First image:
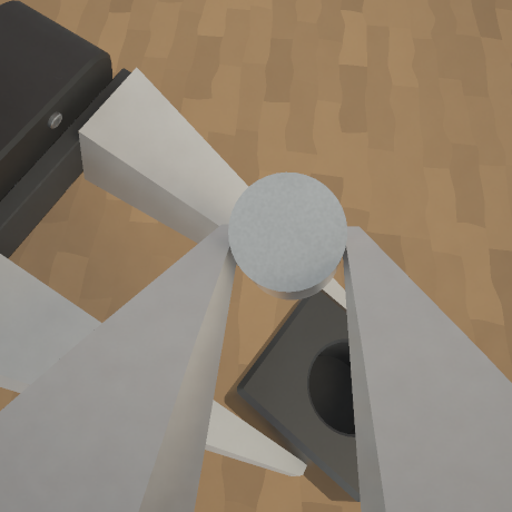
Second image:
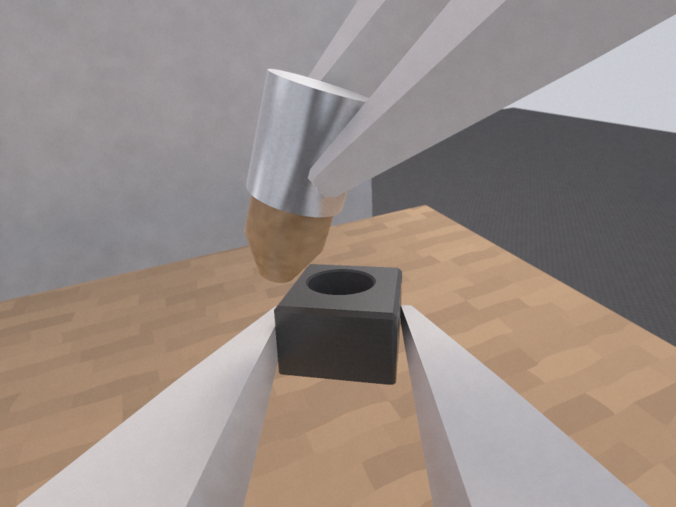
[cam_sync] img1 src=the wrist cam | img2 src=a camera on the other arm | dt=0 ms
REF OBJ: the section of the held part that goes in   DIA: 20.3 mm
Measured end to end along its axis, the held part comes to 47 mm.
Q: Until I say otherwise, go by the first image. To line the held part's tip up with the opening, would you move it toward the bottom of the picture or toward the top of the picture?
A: Down
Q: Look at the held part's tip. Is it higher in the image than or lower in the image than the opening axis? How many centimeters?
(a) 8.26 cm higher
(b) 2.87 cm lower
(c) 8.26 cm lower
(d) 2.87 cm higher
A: d
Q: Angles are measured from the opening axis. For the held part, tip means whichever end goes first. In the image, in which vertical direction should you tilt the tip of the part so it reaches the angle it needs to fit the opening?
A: Down
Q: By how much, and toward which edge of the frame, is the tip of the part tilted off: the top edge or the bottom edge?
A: 11° toward the top edge
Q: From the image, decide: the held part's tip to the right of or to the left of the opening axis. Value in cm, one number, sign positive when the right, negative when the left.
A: -1.89
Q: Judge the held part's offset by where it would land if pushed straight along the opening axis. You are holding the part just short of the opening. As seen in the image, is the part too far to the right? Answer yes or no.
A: No
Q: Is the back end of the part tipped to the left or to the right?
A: left
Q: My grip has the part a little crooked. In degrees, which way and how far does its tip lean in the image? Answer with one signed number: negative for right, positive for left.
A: -16°
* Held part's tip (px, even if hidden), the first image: [293, 259]
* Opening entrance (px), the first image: [350, 386]
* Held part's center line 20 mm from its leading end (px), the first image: [291, 249]
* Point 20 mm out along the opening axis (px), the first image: [377, 374]
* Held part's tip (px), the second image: [276, 272]
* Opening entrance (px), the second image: [340, 280]
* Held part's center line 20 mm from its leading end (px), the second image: [293, 203]
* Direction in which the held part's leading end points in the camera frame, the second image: [-0.27, 0.86, 0.43]
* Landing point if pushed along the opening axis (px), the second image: [280, 322]
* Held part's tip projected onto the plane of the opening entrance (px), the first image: [280, 275]
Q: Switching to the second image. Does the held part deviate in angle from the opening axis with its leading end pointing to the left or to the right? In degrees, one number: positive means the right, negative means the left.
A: -16
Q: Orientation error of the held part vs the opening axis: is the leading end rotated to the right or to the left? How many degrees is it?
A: 16° left
